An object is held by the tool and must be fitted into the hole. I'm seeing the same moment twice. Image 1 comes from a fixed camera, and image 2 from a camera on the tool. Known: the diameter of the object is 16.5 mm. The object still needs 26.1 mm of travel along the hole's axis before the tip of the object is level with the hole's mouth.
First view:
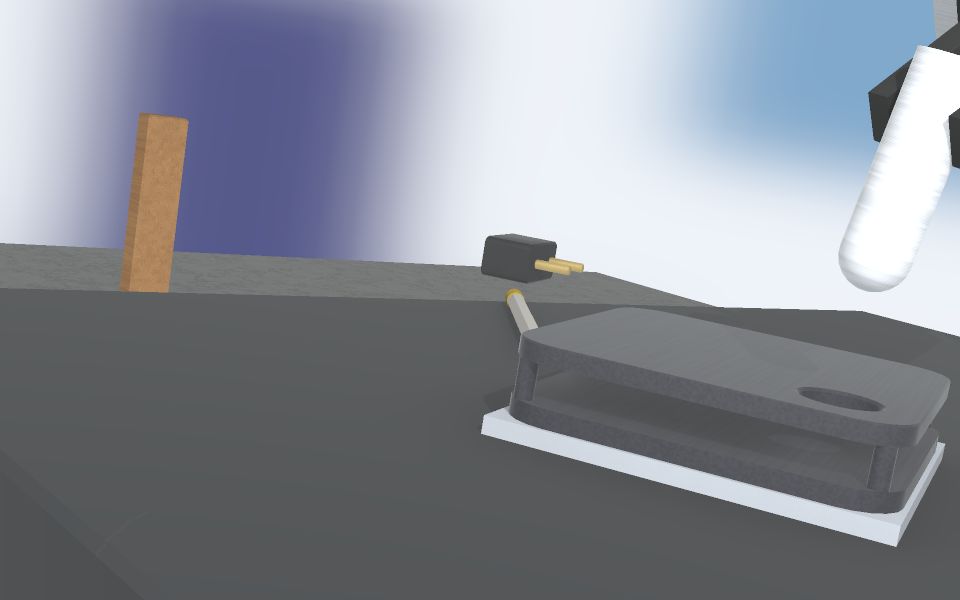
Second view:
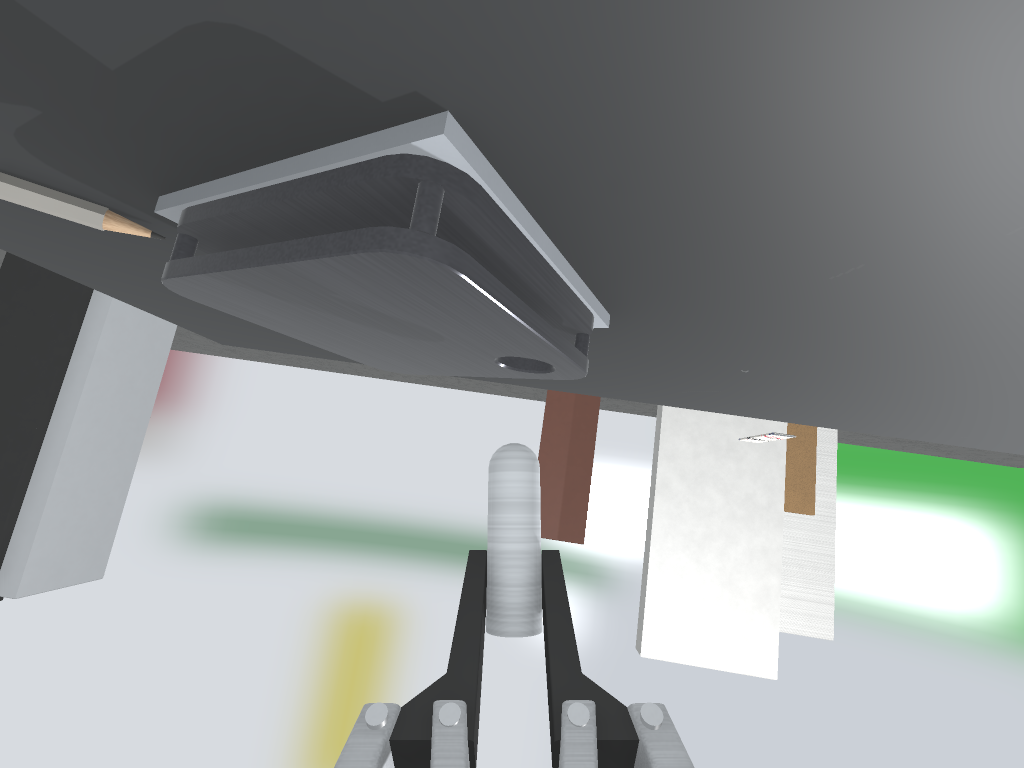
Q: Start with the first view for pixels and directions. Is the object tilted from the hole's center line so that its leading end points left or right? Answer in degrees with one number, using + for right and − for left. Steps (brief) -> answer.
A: Leading end at (862, 289)
50 mm back along its center line: (946, 78)
If it were straight, that would be at (907, 70)
The difference has a component of 40.0 px right
At about 4.72 px/mm, that's 40.0 / 4.72 = 8.5 mm
Its tail end leans asin(8.5 / 50) = 10° that way, so its leading end points left
=> -10
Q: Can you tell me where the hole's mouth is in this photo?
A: (840, 398)
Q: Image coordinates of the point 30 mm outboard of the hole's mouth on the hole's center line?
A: (866, 272)
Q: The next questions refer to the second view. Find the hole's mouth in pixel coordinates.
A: (524, 365)
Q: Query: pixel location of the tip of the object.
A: (514, 443)
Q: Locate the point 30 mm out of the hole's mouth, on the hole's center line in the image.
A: (511, 455)
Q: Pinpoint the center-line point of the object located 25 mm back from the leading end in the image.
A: (514, 524)
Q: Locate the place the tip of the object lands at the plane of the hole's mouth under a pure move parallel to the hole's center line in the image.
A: (525, 365)
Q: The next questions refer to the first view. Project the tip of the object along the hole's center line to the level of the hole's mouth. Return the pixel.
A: (839, 399)
